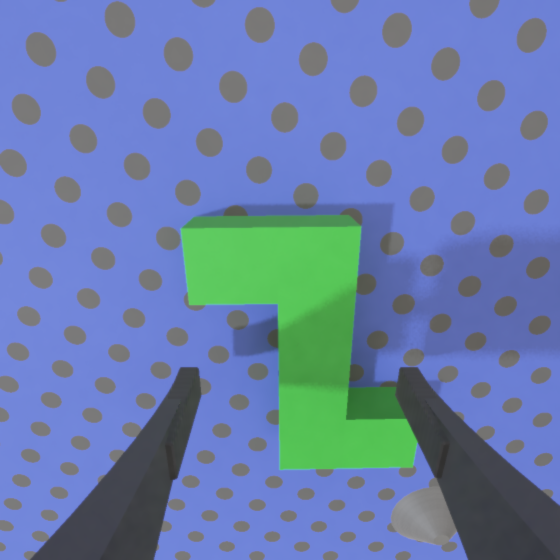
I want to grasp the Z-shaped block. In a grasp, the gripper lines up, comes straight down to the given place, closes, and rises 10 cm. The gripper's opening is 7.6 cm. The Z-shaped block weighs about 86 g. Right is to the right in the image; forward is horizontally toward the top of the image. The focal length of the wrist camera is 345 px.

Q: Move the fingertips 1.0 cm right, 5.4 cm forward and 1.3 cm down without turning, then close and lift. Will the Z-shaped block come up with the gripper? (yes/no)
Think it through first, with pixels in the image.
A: Open fingertips: (222, 236) and (430, 237)
Their height above the table: 0.9 cm
Way in: a finger hits the Z-shaped block at (198, 262).
Answer: no
